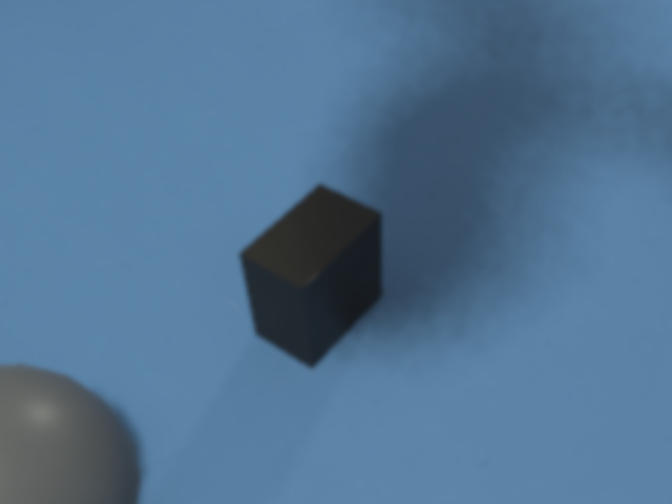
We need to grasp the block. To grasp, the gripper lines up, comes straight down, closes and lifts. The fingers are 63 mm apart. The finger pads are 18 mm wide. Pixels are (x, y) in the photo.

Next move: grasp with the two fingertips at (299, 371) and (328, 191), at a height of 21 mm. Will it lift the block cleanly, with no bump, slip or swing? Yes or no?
Yes
